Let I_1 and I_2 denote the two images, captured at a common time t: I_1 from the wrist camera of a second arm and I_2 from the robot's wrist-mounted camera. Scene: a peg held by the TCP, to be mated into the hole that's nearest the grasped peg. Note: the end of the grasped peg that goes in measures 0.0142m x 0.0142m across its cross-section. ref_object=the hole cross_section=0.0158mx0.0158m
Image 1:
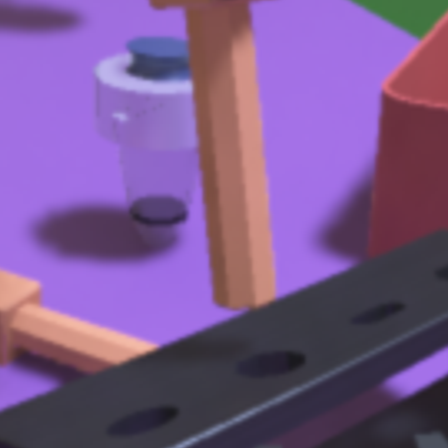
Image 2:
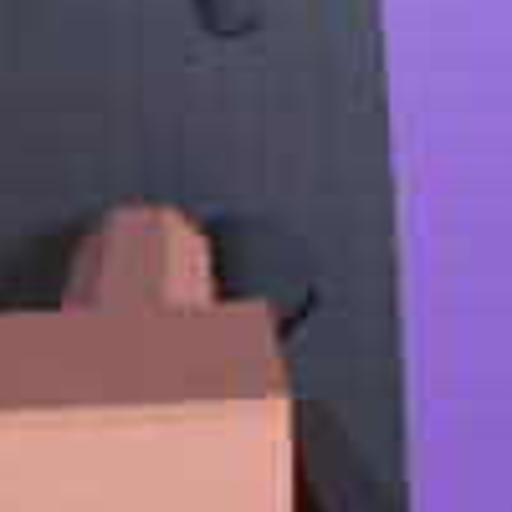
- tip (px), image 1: (245, 301)
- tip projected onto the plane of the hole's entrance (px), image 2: (149, 246)

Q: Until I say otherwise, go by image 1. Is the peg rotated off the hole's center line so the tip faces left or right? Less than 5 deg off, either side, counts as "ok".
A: ok

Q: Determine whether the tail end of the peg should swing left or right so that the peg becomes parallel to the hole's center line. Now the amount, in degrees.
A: left, 3 deg

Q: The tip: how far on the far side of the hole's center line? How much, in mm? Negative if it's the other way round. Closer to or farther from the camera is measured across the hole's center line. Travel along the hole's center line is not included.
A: 11.6
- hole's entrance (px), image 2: (248, 279)

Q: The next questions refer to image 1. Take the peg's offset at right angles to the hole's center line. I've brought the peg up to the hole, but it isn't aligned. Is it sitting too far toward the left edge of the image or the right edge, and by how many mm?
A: The left edge, 3.4 mm
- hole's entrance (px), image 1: (270, 363)
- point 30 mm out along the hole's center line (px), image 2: (246, 352)
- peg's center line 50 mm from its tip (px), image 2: (134, 385)
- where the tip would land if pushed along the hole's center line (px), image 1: (253, 349)
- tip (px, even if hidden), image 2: (143, 270)
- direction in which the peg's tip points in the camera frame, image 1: [0.10, 0.98, 0.15]
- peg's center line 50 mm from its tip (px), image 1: (225, 83)
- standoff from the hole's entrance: 11.7 mm
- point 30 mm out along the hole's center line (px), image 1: (250, 233)

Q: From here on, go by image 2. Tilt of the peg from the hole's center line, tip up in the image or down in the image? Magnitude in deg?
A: down, 3 deg

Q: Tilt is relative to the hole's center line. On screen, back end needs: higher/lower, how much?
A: Lower, 3°

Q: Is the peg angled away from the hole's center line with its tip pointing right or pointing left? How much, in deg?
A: left, 2 deg

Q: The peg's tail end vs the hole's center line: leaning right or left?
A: right
